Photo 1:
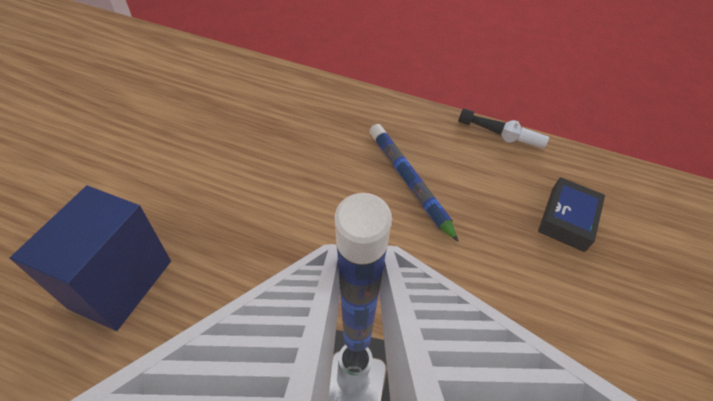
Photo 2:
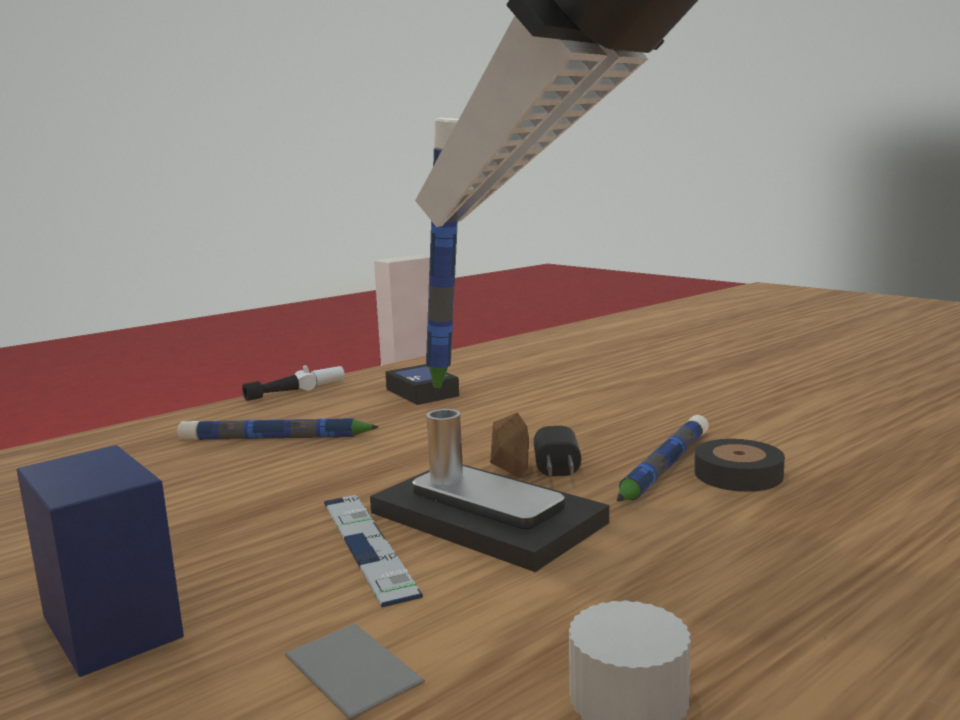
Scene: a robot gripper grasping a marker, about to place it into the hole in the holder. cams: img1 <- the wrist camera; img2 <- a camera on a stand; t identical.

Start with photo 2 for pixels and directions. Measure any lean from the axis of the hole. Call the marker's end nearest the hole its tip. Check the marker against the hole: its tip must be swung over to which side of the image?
Right

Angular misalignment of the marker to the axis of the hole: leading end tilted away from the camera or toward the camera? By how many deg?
away, 6.8°

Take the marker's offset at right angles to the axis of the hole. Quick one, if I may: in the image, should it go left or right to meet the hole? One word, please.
right

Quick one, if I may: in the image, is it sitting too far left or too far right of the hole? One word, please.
left

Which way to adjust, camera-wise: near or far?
Near.

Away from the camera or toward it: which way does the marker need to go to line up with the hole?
toward
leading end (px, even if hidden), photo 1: (356, 345)
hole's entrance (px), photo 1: (355, 358)
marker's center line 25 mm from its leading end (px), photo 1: (357, 334)
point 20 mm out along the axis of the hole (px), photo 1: (357, 345)
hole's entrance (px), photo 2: (443, 414)
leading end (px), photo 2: (437, 394)
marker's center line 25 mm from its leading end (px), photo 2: (438, 350)
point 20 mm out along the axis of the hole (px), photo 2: (441, 378)
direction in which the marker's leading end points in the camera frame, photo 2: [-0.06, 0.94, 0.35]
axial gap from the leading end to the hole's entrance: 10.7 mm
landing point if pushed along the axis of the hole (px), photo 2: (438, 413)
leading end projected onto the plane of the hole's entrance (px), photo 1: (355, 352)
